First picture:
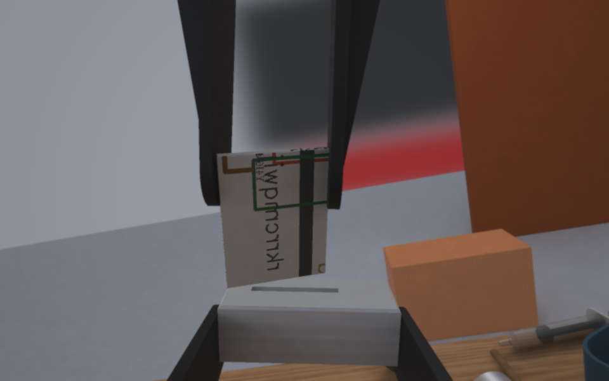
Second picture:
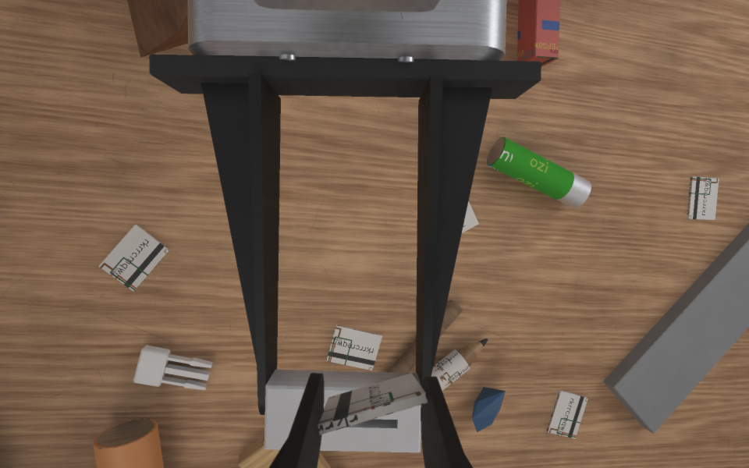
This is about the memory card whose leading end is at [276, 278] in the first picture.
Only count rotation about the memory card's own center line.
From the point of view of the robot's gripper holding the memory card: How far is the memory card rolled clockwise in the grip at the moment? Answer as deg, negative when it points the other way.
-17.3

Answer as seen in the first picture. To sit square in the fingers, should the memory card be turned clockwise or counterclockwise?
clockwise

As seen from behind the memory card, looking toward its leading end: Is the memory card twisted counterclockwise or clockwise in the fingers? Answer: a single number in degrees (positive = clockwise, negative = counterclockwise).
-17.3

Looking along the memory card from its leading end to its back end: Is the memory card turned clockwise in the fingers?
yes
